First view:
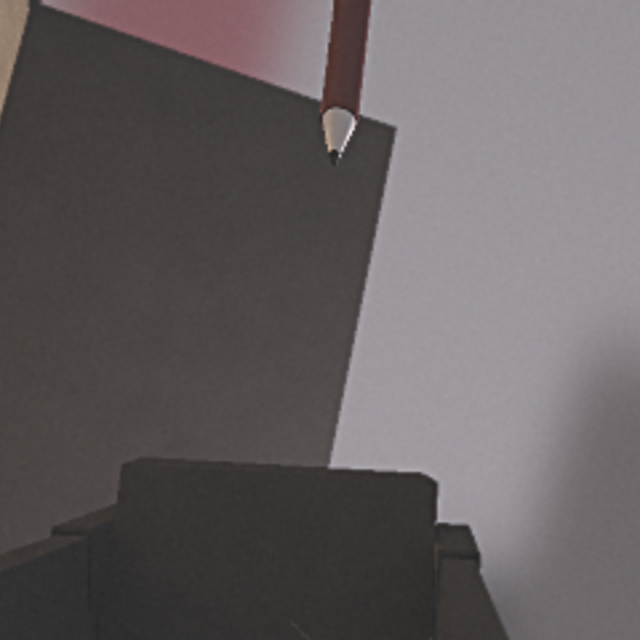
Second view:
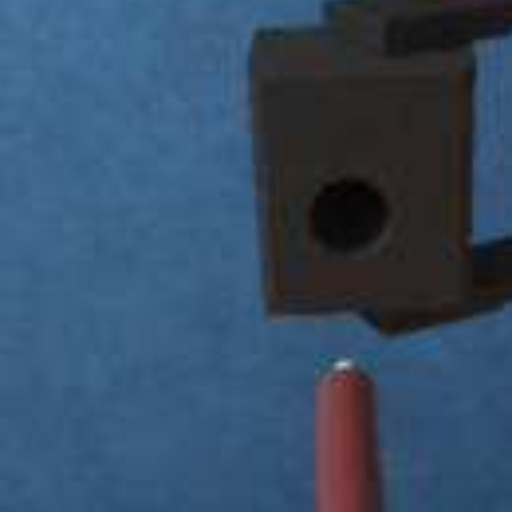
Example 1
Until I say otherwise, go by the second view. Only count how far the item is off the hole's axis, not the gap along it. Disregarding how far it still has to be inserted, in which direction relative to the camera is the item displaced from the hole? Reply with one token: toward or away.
toward

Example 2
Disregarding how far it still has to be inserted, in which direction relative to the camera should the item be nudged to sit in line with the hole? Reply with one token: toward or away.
away

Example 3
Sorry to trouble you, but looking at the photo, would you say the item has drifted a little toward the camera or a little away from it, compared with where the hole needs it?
toward

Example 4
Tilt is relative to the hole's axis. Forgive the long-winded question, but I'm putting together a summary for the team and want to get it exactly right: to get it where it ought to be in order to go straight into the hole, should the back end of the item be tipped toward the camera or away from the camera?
Away
